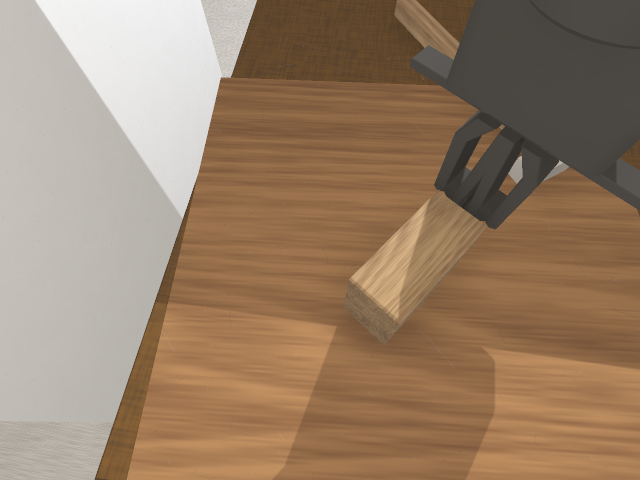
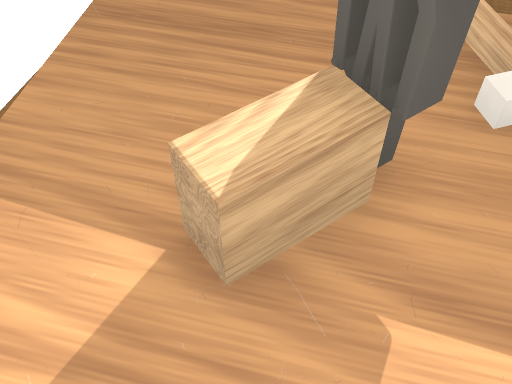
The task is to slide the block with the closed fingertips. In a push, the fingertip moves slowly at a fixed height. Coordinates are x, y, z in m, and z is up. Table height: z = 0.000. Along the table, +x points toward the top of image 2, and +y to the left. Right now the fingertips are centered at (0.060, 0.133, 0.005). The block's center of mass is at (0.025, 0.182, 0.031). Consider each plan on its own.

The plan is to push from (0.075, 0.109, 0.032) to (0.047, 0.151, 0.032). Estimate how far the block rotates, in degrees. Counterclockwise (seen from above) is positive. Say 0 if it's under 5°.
0

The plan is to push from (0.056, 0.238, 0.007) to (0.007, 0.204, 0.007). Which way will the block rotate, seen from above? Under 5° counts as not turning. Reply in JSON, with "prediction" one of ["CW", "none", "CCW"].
{"prediction": "CCW"}

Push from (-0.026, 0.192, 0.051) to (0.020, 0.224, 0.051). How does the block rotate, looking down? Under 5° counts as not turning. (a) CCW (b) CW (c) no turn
b

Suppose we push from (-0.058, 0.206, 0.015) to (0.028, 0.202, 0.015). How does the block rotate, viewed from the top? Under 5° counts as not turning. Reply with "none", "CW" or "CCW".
CW

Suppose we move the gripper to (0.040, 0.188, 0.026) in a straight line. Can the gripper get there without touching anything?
No

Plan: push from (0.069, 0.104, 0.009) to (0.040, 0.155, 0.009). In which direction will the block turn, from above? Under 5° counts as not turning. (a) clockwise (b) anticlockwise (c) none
c

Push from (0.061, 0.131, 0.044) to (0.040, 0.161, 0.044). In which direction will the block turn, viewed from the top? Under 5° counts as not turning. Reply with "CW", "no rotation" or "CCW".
no rotation

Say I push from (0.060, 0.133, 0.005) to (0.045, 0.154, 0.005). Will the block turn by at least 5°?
No.

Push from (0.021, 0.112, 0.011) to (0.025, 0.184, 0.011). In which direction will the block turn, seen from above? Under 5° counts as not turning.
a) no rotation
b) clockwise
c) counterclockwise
c
